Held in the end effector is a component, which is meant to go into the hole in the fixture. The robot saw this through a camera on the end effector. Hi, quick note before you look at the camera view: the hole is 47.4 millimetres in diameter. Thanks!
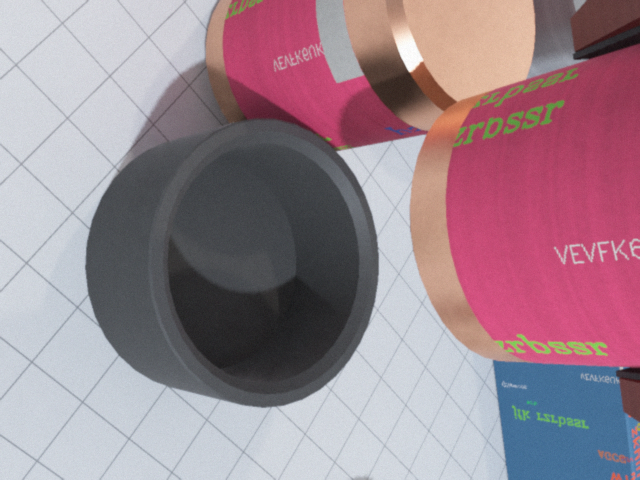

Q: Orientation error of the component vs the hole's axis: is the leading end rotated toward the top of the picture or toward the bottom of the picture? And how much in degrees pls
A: Down, 3.5°
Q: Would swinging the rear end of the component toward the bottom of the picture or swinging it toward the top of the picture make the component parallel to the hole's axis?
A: Down
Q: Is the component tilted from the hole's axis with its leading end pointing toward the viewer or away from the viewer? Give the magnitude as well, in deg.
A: Away, 1.2°
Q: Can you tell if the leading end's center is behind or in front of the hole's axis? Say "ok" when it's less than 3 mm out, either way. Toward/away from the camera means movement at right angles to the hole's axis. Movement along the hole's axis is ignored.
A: Behind
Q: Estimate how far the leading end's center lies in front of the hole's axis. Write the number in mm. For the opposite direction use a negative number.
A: -15.4
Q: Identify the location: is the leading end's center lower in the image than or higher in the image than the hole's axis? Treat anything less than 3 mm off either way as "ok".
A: Higher
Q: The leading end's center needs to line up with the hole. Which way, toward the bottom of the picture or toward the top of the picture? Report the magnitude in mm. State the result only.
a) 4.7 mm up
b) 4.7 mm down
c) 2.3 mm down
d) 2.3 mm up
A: b
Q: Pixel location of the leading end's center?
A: (491, 228)
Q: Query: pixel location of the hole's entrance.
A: (280, 261)
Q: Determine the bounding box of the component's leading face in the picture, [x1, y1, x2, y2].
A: [409, 111, 557, 348]
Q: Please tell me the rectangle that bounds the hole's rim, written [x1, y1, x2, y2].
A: [173, 141, 365, 383]
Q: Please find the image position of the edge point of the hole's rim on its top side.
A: (275, 141)
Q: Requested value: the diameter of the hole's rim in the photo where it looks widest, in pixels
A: 242 px
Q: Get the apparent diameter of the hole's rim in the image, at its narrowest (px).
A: 191 px
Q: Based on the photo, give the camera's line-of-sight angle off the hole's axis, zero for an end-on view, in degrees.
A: 37.9°
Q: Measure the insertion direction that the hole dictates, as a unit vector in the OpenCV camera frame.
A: [-0.65, 0.03, 0.76]
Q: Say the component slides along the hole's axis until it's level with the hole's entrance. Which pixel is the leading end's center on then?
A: (337, 236)
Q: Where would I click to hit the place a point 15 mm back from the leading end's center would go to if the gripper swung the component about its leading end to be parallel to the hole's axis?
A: (573, 223)
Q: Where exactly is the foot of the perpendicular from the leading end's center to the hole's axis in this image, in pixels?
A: (433, 259)
